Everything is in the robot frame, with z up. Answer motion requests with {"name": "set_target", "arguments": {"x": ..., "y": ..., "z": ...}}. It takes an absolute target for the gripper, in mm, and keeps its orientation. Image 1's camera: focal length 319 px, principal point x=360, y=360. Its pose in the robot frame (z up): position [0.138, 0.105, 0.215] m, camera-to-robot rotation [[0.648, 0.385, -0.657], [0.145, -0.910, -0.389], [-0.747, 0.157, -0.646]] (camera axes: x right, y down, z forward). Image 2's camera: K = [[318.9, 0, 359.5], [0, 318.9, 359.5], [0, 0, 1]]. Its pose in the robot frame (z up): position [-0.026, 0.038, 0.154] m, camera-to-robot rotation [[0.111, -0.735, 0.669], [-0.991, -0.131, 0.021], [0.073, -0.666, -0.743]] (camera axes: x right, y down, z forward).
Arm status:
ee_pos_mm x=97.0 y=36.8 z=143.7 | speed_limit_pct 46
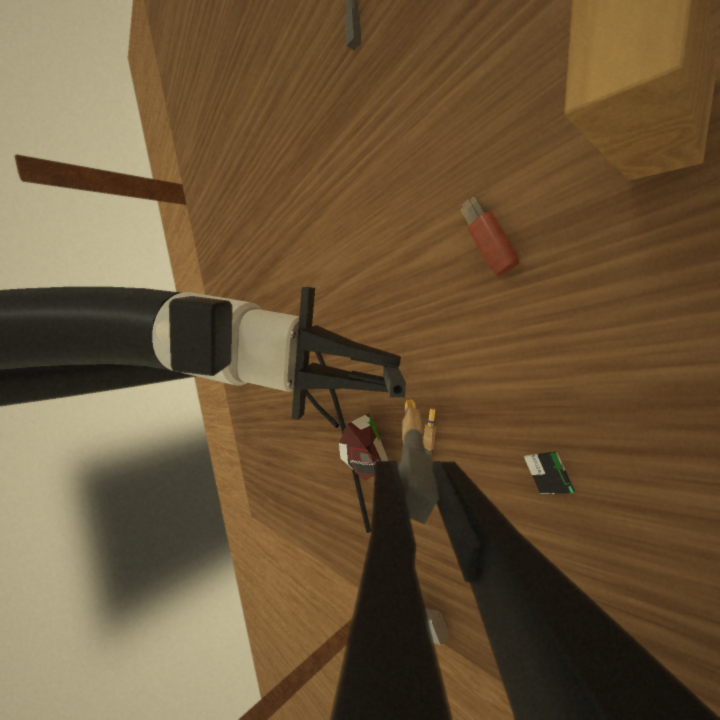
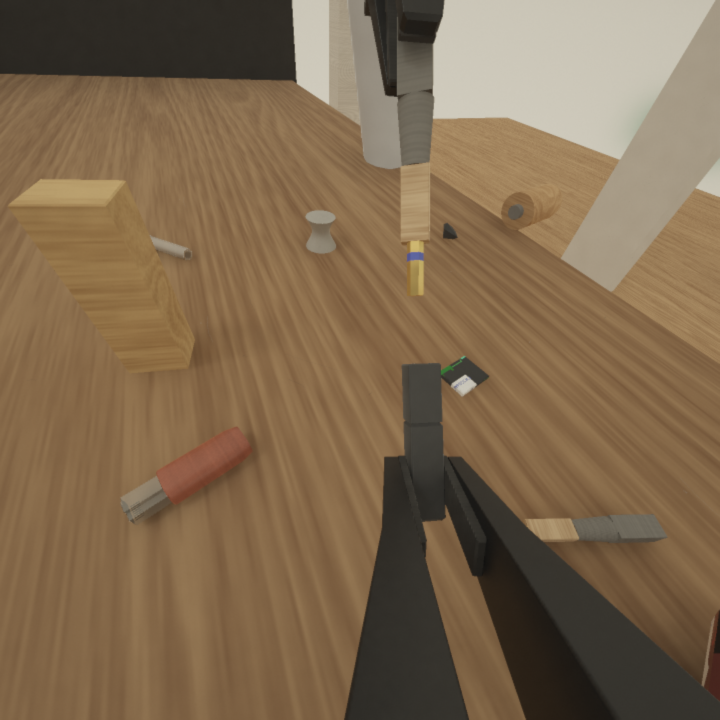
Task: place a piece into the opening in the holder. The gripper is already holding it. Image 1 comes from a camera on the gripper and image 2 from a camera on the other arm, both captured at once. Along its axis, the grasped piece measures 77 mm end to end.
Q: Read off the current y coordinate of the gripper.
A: 36.8
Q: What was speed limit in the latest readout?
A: 46%
